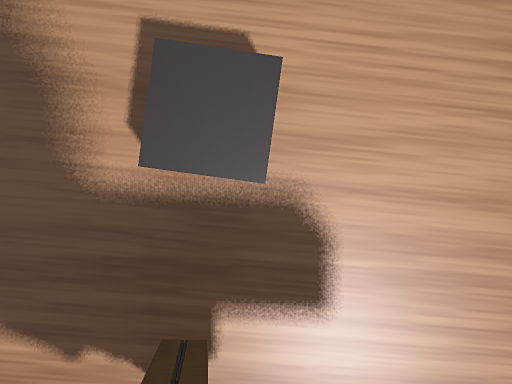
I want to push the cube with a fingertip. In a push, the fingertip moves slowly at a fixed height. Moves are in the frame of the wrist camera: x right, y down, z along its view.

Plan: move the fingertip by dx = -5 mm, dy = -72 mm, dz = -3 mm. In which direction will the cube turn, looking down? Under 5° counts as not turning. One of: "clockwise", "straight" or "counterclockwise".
clockwise
